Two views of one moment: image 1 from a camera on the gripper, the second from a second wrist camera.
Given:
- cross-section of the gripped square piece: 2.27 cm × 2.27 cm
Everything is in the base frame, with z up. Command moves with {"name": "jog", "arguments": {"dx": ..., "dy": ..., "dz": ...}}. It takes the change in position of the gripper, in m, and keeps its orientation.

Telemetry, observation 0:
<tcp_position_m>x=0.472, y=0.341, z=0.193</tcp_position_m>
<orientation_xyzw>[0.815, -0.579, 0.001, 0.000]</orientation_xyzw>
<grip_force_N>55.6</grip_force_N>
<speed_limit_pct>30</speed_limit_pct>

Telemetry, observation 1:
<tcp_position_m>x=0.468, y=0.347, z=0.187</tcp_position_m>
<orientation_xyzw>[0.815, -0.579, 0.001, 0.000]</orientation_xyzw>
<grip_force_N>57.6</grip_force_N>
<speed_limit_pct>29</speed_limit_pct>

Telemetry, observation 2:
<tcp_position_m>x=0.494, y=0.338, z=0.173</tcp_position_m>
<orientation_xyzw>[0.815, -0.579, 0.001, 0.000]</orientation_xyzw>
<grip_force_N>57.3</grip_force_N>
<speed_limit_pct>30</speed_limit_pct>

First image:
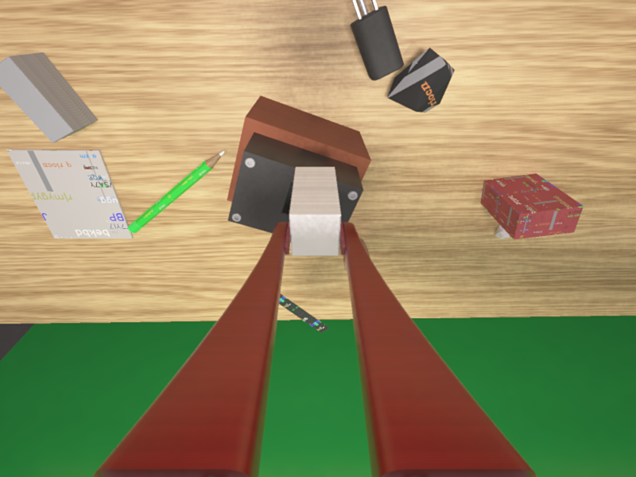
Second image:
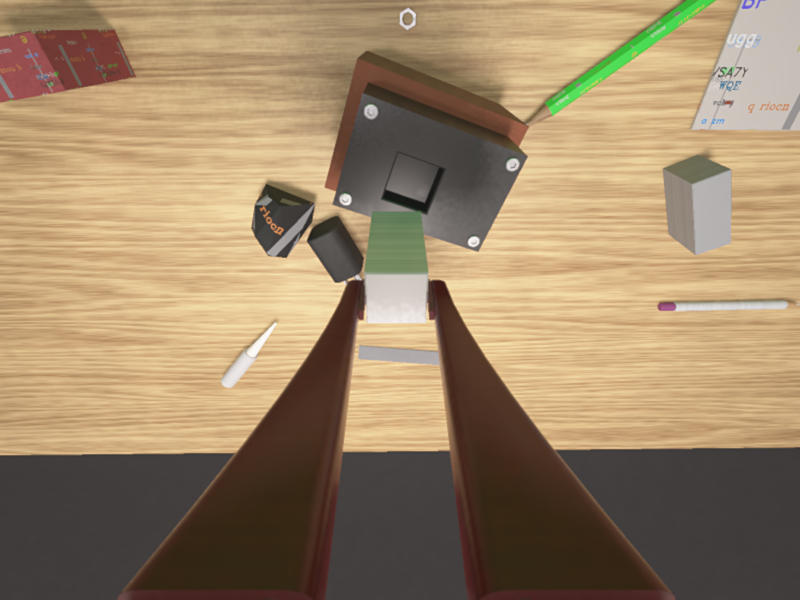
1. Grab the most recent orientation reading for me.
[0.815, -0.579, 0.001, 0.000]
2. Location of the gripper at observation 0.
x=0.472, y=0.341, z=0.193
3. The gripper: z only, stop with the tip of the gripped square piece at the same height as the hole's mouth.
{"name": "jog", "arguments": {"dx": 0.000, "dy": 0.000, "dz": -0.012}}
